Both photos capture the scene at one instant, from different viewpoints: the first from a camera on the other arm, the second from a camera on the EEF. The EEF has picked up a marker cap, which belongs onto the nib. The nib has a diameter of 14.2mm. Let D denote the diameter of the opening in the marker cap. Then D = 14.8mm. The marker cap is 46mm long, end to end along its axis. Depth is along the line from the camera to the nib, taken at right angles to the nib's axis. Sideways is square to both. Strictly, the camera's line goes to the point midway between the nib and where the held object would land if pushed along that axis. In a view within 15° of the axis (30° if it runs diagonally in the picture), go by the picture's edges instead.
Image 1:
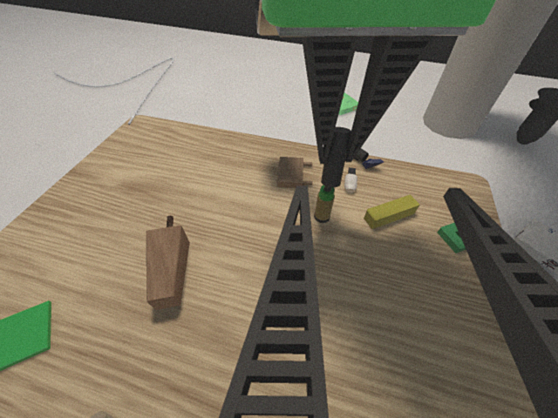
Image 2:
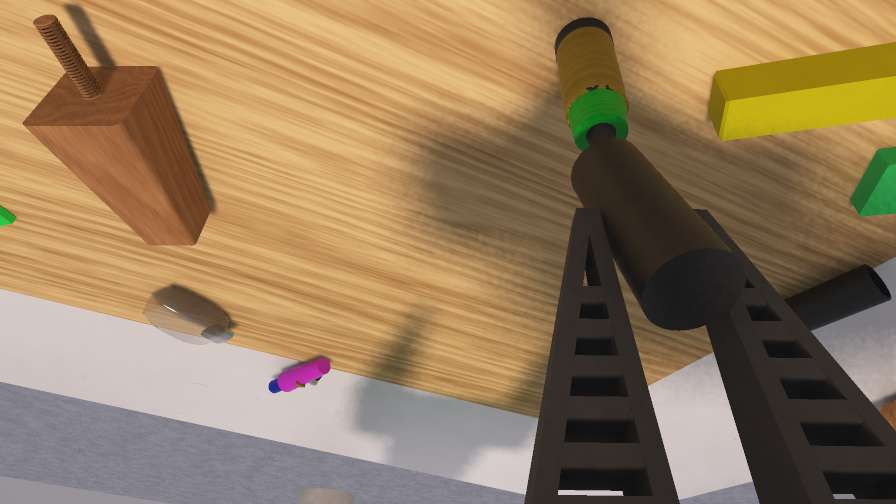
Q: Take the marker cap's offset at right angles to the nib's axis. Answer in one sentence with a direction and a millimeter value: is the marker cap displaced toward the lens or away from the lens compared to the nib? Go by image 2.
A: It is displaced 2.7 mm away from the lens.
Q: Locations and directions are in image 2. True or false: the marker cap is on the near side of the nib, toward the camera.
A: False
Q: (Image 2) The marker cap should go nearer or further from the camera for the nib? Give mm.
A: Nearer, 2.7 mm.
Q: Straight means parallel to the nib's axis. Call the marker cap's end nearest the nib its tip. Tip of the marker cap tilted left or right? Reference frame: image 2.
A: Left
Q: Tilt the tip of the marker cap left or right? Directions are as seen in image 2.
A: Right
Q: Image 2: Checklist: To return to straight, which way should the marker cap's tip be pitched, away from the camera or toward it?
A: The tip should be pitched 15° toward the camera.
